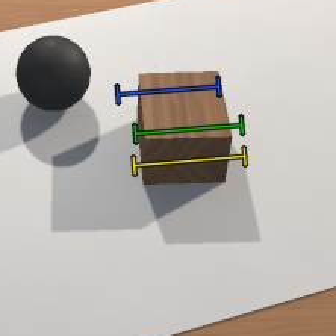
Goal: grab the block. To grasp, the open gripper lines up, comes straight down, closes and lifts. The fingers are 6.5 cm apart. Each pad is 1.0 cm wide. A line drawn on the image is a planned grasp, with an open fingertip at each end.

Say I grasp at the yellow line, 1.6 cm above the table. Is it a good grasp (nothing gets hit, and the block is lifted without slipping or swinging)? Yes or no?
Yes
